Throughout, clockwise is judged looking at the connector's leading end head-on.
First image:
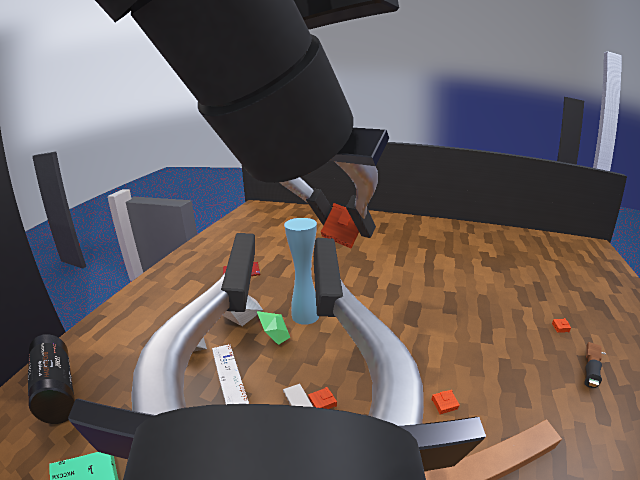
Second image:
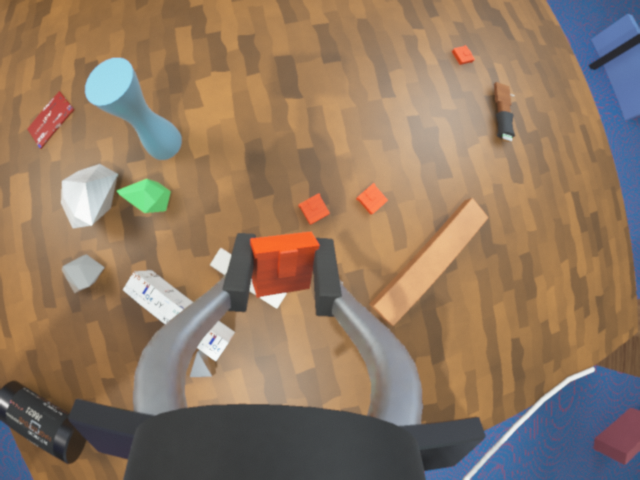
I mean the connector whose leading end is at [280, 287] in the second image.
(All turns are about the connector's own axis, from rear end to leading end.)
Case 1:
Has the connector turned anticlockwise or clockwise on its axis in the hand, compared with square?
clockwise
